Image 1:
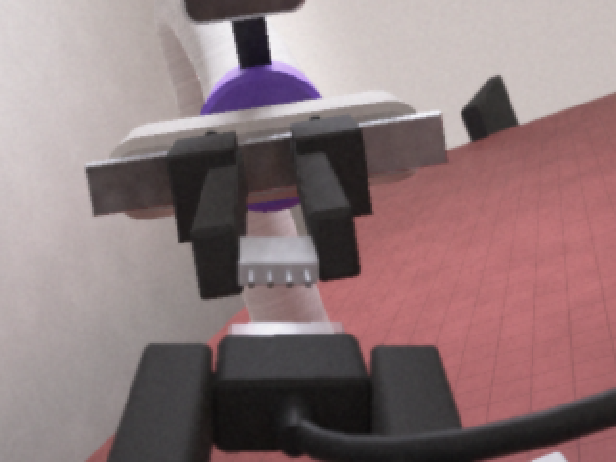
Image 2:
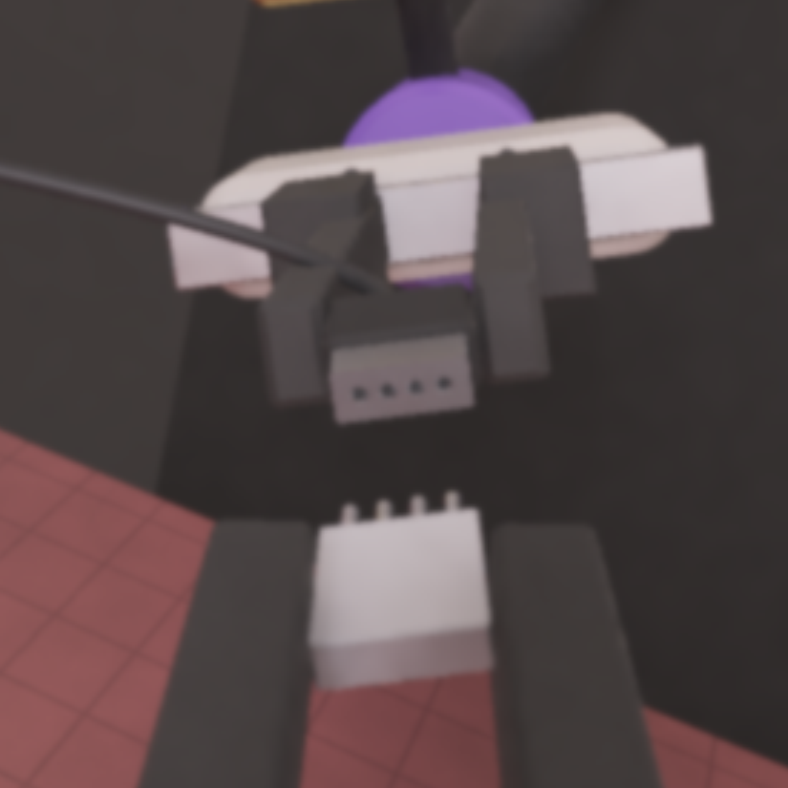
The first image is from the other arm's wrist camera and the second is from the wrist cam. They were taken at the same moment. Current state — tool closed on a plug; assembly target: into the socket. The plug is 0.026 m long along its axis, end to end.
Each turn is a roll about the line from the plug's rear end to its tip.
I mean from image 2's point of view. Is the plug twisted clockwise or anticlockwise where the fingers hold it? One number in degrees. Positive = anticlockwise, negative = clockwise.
8.3
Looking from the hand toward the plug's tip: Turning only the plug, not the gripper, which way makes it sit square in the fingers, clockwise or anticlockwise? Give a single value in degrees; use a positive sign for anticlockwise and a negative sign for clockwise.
-8.3
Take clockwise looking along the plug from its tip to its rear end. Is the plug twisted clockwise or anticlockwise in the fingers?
Clockwise
